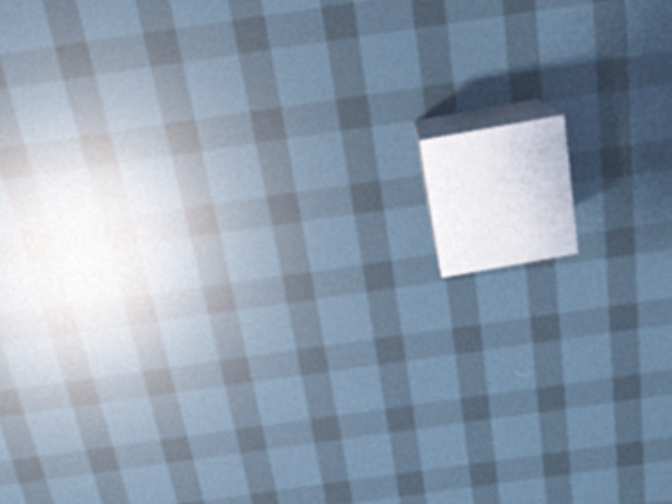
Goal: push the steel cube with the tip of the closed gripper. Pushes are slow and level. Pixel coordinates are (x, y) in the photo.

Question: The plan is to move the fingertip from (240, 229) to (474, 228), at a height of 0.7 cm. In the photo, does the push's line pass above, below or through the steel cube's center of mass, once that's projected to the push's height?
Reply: Below it

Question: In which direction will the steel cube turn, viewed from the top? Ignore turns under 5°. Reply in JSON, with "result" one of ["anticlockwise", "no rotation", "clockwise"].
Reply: {"result": "anticlockwise"}
